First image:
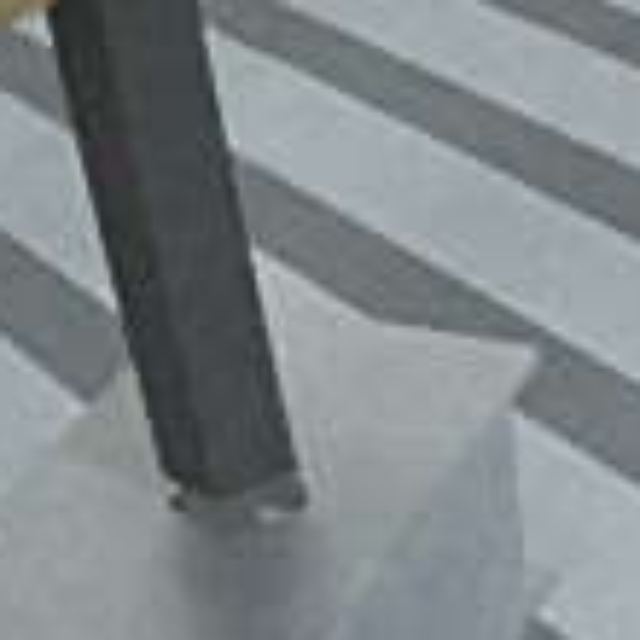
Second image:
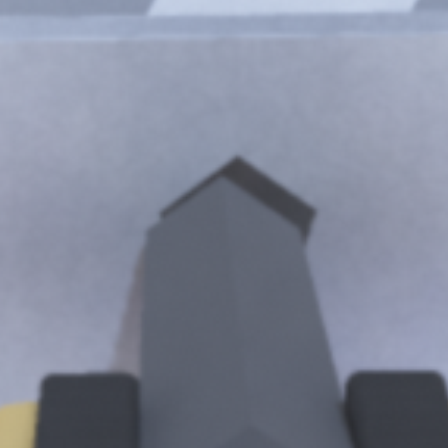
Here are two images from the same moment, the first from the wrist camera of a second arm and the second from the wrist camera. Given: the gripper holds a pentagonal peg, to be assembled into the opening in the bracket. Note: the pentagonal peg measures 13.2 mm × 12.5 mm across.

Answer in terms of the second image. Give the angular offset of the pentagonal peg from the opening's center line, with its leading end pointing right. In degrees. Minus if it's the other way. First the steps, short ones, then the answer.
Leading end at (222,254)
50 mm back along its center line: (241,438)
If it were straight, that would be at (242,393)
The difference has a component of 1.0 px left
At about 15.76 px/mm, that's 1.0 / 15.76 = 0.1 mm
Its back end leans asin(0.1 / 50) = 0° that way
Answer: 0

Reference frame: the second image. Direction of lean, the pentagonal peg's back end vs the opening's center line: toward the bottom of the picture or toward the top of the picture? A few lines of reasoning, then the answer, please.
Leading end at (222,254)
50 mm back along its center line: (241,438)
If it were straight, that would be at (242,393)
The difference has a component of 45.4 px toward the bottom of the picture
At about 15.26 px/mm, that's 45.4 / 15.26 = 3.0 mm
Its back end leans asin(3.0 / 50) = 3° that way, so its leading end points toward the top of the picture
Answer: down

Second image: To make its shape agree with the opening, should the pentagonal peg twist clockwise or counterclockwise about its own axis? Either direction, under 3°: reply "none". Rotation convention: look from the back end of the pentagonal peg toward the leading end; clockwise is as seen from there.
none

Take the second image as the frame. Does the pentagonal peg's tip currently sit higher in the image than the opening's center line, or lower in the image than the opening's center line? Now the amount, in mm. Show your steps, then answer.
Leading end at (222,254), opening at (238,236)
Gap along the axis ≈ 2.3 mm
Pushed straight in, it lands at (221,249)
Its miss has a component of 12.7 px toward the bottom of the picture
Scale that way ≈ 11.26 px/mm
Offset = 12.7 / 11.26 = 1.1 mm
Answer: 1.1 mm lower

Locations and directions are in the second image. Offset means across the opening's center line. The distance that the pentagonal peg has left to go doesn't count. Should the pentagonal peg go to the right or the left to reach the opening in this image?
The right

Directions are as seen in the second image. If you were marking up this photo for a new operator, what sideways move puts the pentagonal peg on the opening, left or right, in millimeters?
Right, 1.4 mm
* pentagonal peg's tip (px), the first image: (234,460)
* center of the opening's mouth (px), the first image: (241,491)
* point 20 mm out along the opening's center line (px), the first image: (207,308)
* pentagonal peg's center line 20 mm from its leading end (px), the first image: (190,274)
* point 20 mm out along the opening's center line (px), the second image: (246,280)
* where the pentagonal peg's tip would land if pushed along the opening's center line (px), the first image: (238,480)

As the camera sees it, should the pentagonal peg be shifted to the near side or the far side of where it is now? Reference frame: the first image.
the near side

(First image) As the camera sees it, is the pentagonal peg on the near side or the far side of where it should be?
the far side

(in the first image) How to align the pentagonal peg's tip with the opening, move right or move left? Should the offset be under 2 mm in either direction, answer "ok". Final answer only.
ok
